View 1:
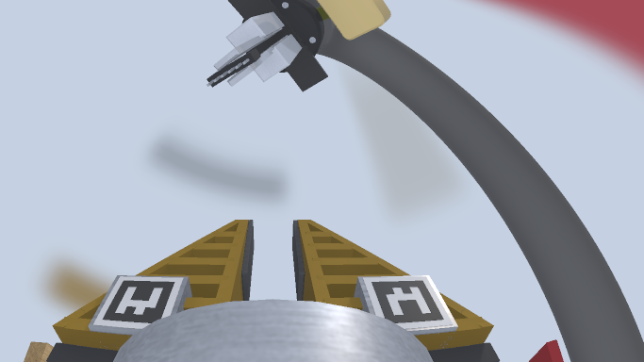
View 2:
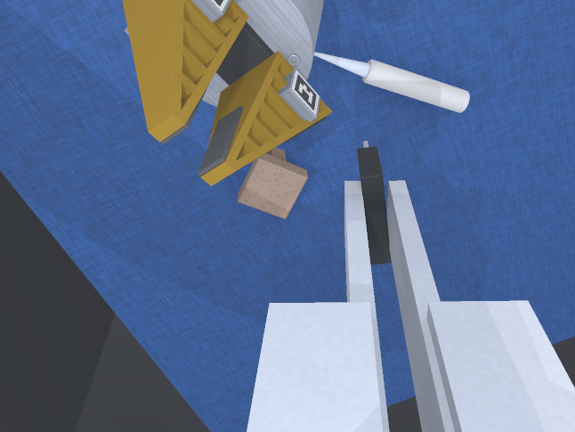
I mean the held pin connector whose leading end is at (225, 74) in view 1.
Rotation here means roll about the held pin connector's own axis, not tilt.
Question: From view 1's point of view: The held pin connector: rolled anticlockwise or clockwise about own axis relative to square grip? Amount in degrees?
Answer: Clockwise, 7 degrees

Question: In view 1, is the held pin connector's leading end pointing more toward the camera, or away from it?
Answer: Toward

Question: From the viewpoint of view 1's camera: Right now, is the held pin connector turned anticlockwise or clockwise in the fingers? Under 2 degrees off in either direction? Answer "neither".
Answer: Clockwise
